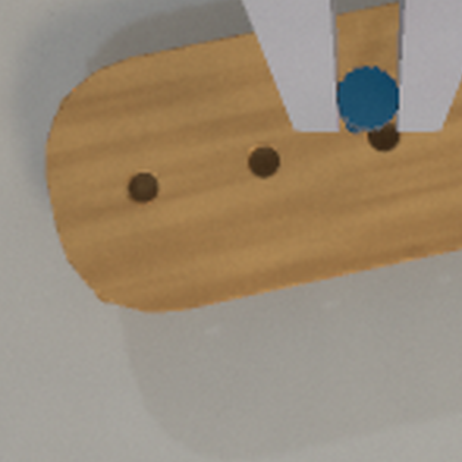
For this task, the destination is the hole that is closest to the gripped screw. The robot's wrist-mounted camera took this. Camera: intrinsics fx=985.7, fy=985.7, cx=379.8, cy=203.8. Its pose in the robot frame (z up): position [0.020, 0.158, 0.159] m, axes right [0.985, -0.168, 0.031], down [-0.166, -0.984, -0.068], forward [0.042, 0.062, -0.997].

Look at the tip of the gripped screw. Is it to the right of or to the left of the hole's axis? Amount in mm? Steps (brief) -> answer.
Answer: Leading end at (355, 122), hole at (384, 135)
Gap along the axis ≈ 9.8 mm
Pushed straight in, it lands at (355, 133)
Its miss has a component of 28.7 px to the left
Scale that way ≈ 7.1 px/mm
Offset = 28.7 / 7.1 = 4.0 mm
Answer: Left, 4.0 mm

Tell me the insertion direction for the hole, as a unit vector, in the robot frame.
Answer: [0.00, 0.00, -1.00]

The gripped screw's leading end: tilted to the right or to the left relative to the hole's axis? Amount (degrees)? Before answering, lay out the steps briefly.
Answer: Leading end at (355, 122)
10 mm back along its center line: (362, 110)
If it were straight, that would be at (356, 110)
The difference has a component of 5.8 px to the right
At about 8.27 px/mm, that's 5.8 / 8.27 = 0.7 mm
Its tail end leans asin(0.7 / 10) = 4° that way, so its leading end points to the left
Answer: Left, 4°

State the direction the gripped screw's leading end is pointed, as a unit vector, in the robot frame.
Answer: [-0.07, 0.01, -1.00]

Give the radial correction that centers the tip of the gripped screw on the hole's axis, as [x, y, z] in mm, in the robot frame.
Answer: [3.9, -1.0, 0.0]

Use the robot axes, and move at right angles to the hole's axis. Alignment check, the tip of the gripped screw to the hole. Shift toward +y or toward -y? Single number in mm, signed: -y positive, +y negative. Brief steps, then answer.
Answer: Move to the right ≈ 4.0 mm, along [0.99, -0.17, 0.00]
Move toward the bottom of the picture ≈ 0.3 mm, along [-0.17, -0.99, 0.00]
y: 4.0 × -0.17 + 0.3 × -0.99 = -1.0 mm
Answer: 1.0

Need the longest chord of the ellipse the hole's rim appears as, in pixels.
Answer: 32 px

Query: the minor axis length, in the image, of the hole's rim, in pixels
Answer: 31 px

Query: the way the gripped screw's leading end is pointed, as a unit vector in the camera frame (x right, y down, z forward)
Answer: [-0.10, 0.07, 0.99]

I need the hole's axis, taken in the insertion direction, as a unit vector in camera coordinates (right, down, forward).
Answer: [-0.03, 0.07, 1.00]
